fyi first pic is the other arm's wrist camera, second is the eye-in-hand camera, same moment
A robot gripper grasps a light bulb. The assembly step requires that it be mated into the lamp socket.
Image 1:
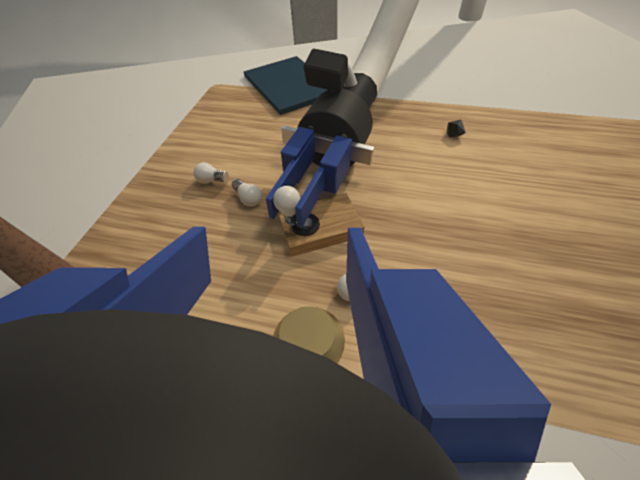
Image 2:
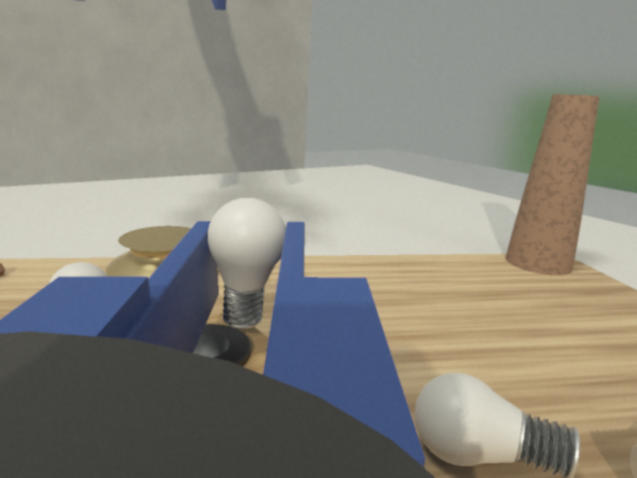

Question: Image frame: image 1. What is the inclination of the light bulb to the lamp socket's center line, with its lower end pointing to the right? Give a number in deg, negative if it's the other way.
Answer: 3

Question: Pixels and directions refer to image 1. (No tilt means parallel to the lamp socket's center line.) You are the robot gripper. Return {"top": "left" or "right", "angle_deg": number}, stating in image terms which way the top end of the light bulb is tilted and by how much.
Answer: {"top": "left", "angle_deg": 3}
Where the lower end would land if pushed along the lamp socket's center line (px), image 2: (242, 336)
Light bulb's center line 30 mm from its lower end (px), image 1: (286, 195)
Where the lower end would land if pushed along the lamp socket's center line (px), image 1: (292, 224)
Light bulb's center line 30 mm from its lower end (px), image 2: (248, 221)
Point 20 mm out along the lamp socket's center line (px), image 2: (203, 281)
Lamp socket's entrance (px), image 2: (205, 345)
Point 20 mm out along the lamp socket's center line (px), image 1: (303, 207)
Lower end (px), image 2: (242, 319)

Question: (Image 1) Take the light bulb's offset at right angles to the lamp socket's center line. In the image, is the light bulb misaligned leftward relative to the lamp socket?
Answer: Yes

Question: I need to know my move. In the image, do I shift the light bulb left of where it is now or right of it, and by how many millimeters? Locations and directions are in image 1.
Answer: Right of it, 11.2 mm
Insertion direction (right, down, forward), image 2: [-0.05, 0.95, 0.31]
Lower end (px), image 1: (292, 220)
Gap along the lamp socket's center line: 5.7 mm
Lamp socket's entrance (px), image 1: (305, 223)
